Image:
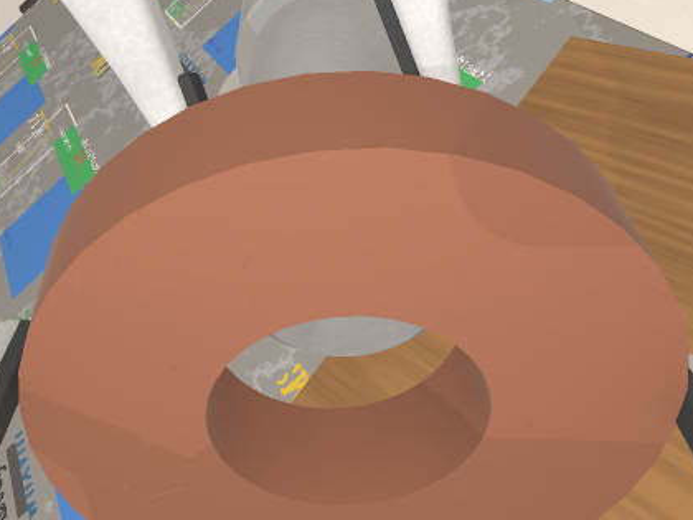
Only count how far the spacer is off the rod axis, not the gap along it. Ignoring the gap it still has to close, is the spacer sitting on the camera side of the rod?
No
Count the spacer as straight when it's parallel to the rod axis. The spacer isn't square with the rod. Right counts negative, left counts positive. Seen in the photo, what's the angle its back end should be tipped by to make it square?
4°
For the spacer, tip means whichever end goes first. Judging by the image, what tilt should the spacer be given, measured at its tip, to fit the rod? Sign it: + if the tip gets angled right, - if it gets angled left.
4°
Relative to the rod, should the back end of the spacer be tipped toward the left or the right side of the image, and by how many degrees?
Toward the left side, 4 degrees
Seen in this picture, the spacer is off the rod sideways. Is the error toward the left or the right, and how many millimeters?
Toward the left, 0.9 mm
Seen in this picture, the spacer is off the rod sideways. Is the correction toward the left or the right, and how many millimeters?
Toward the right, 0.9 mm
